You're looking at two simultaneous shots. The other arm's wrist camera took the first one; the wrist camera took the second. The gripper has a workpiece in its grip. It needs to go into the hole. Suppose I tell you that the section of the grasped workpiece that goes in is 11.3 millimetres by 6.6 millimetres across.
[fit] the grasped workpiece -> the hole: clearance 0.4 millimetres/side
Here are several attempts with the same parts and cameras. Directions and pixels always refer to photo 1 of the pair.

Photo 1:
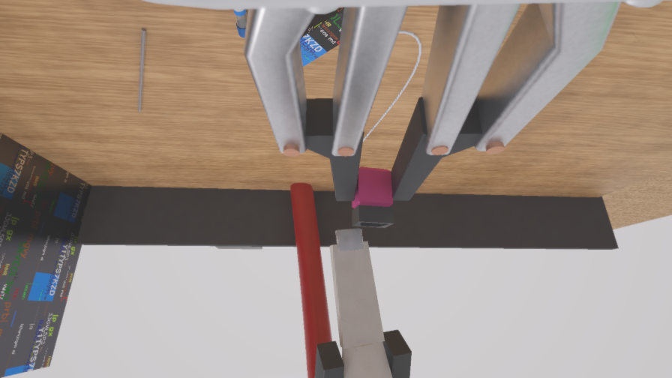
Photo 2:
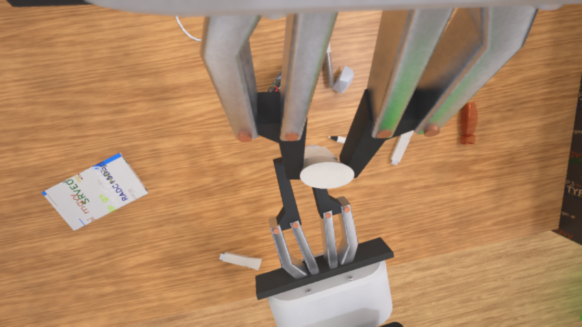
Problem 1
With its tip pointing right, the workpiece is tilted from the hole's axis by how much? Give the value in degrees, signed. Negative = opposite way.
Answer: -8
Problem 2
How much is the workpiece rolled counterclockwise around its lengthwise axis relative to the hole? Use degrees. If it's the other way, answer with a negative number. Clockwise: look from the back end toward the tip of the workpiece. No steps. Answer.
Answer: 0
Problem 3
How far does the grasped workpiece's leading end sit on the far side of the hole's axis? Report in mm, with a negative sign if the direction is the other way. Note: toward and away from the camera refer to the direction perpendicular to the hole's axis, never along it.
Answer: 3.4
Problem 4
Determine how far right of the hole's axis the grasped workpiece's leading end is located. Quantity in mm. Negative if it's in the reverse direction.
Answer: -10.9
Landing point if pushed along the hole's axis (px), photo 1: (346, 226)

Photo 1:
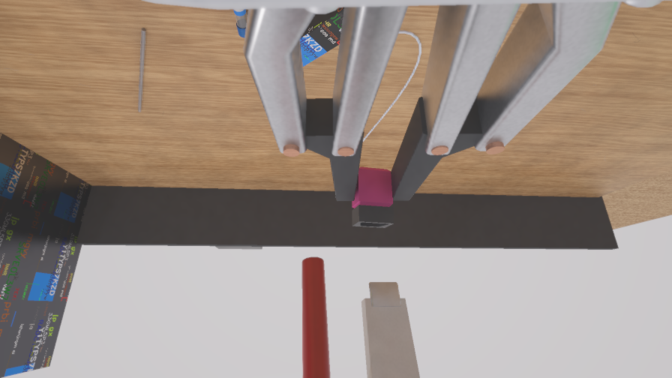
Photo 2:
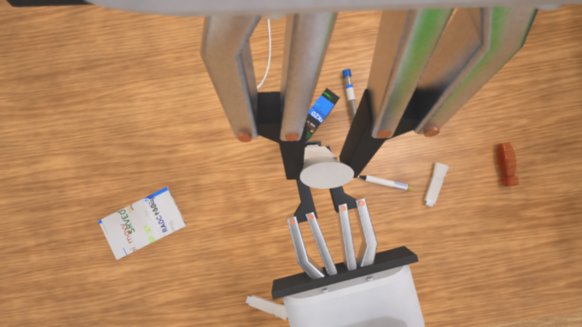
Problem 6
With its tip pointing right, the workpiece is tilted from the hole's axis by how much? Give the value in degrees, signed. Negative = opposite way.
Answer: -5
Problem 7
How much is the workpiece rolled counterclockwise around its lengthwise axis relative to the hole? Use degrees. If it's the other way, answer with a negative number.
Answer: 2
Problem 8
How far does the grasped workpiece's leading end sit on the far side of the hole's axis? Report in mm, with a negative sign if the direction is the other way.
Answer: -3.7
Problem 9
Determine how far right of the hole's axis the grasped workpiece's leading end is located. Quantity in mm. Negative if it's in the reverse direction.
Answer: 2.6
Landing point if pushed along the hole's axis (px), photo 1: (379, 222)

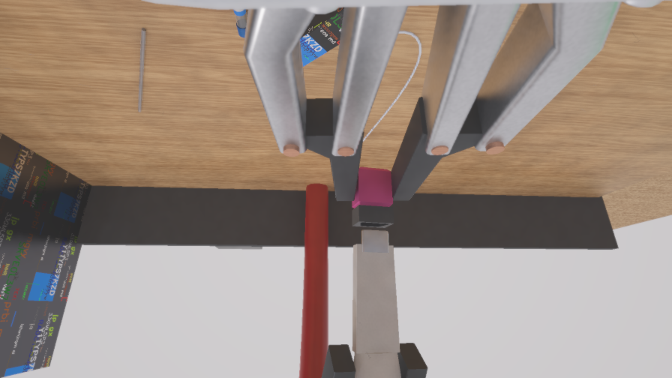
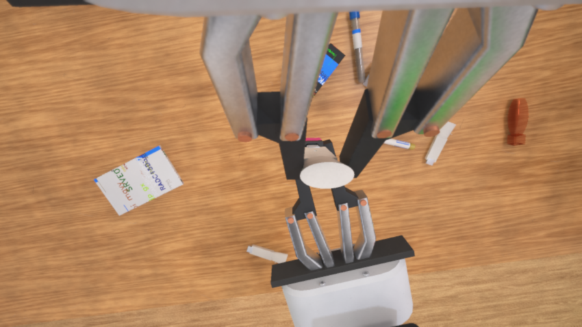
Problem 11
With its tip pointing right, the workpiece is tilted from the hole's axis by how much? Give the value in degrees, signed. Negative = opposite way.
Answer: 0
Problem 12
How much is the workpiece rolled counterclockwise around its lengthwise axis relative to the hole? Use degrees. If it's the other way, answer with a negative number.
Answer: 0
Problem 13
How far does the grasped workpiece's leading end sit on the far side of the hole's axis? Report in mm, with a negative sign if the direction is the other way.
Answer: 0.0
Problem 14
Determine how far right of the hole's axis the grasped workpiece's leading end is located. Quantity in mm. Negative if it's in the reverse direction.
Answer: 0.0
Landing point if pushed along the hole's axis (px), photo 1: (372, 224)

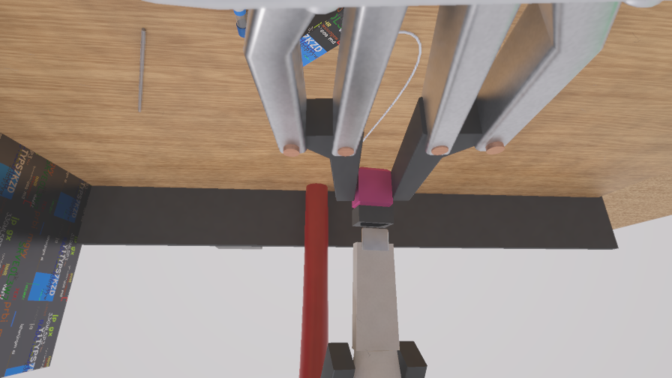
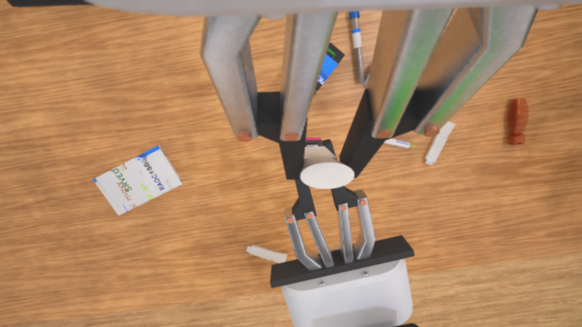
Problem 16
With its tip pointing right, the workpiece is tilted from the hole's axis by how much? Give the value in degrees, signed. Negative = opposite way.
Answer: 0
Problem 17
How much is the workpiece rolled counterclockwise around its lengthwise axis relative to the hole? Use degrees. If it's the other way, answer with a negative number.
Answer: 0
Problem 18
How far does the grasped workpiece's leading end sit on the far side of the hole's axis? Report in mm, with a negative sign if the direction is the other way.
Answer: 0.0
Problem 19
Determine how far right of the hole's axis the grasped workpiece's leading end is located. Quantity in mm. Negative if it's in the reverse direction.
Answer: 0.0
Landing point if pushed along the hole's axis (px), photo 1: (372, 224)
